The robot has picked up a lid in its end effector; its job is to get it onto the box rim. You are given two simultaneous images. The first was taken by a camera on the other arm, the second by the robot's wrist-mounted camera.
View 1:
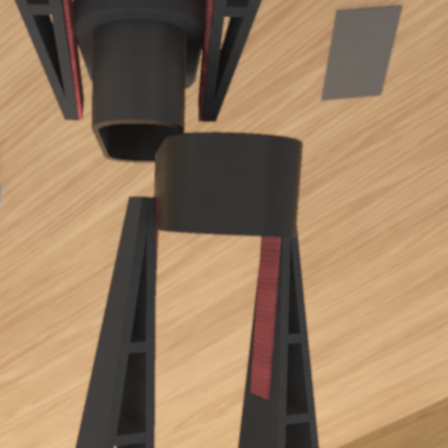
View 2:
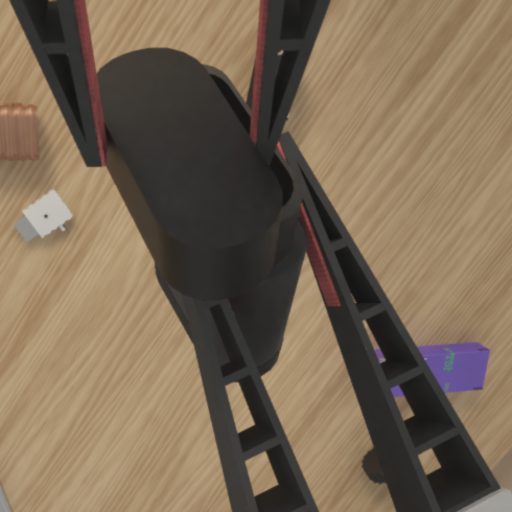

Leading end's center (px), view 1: (219, 148)
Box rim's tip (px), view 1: (140, 144)
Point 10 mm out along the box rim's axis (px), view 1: (139, 195)
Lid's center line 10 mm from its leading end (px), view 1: (216, 203)
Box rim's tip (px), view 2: (227, 140)
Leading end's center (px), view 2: (184, 198)
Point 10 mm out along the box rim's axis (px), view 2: (229, 105)
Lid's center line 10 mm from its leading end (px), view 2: (182, 160)
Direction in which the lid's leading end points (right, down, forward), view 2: [0.02, 0.47, 0.88]
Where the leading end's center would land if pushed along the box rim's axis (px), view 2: (184, 205)
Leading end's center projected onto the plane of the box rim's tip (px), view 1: (220, 135)
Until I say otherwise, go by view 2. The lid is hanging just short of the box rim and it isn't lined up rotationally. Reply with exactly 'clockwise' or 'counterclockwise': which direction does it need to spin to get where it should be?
counterclockwise
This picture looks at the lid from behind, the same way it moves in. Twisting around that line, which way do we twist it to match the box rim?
Counterclockwise.
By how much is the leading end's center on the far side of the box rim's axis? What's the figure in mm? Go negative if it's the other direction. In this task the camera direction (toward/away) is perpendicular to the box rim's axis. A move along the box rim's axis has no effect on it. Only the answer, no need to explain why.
-16.2
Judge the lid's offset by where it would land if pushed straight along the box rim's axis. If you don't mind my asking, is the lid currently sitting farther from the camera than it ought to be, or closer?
closer
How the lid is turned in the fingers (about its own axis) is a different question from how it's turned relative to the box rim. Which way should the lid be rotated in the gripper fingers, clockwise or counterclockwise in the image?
Clockwise
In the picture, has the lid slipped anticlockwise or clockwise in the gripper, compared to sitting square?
anticlockwise
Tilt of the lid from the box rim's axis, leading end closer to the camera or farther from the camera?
Closer
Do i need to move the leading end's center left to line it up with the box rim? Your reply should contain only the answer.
No
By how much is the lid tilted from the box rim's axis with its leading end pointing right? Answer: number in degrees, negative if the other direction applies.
1
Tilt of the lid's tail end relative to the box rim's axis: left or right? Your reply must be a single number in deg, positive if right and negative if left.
-1
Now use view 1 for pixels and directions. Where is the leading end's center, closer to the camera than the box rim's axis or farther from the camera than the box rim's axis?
Closer
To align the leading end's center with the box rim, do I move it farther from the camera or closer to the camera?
Farther
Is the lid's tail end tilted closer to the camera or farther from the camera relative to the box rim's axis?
Farther
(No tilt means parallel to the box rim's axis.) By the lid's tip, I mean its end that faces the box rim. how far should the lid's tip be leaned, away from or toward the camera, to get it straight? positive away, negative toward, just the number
+5°
